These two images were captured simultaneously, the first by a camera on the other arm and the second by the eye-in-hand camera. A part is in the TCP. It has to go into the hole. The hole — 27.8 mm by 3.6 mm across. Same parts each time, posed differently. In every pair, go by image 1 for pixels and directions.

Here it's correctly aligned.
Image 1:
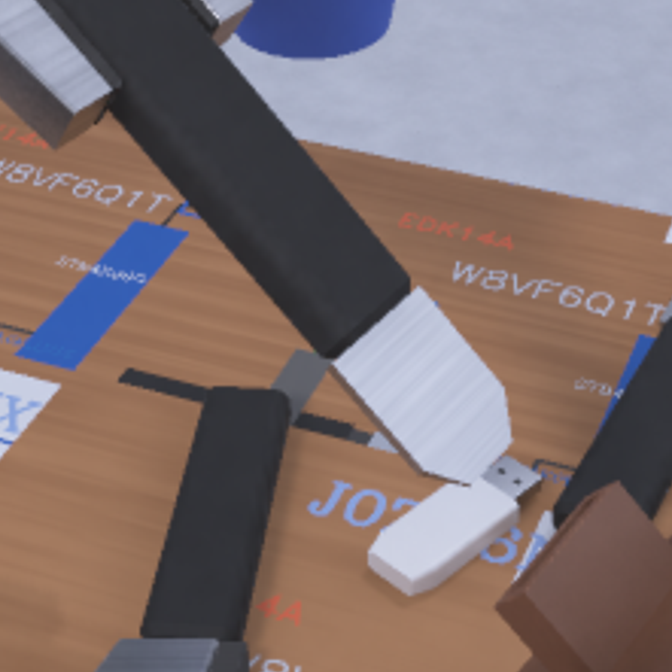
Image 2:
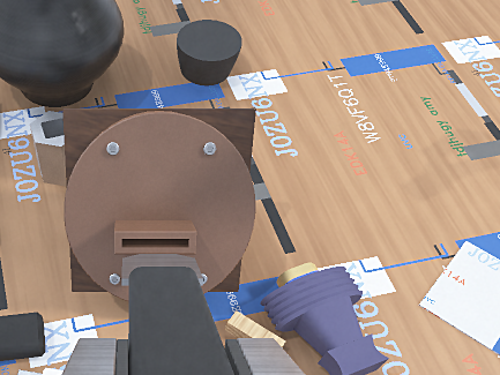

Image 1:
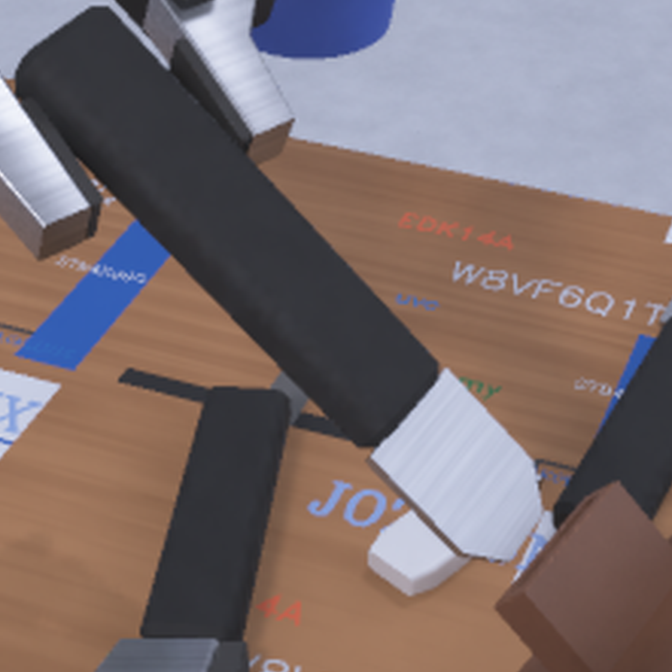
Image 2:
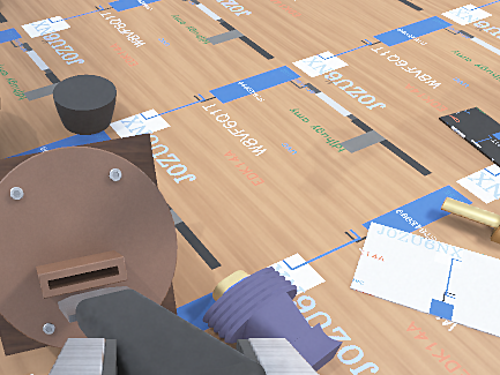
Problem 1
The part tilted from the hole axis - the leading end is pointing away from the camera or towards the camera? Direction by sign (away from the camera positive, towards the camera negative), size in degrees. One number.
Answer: +3
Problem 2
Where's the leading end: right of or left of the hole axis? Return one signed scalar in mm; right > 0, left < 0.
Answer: -3.9
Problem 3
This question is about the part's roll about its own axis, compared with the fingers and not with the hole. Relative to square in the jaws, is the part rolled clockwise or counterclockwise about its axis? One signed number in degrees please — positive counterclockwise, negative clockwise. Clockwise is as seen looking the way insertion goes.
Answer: +10
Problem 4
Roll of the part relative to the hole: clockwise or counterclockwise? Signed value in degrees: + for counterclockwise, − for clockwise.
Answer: 0
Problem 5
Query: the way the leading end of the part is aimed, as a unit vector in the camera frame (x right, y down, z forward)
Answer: [0.69, 0.68, 0.25]

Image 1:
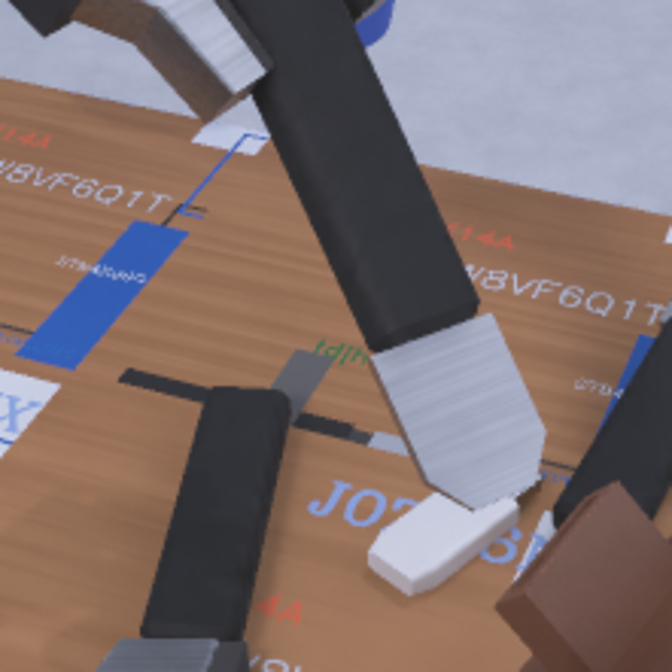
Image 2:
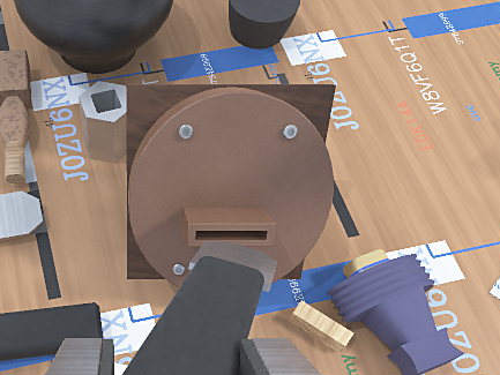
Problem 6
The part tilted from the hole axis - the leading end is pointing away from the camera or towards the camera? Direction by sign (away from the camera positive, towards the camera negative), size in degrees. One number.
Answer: -11
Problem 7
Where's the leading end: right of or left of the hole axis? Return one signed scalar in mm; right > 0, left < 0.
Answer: -2.0
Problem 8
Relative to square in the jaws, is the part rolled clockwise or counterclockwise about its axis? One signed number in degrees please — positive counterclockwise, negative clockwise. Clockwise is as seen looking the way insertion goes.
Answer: -10
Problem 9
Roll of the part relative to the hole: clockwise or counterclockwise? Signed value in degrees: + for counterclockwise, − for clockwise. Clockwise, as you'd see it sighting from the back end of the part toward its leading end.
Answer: -10
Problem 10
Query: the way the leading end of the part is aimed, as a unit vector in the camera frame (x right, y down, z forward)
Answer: [0.42, 0.91, 0.05]
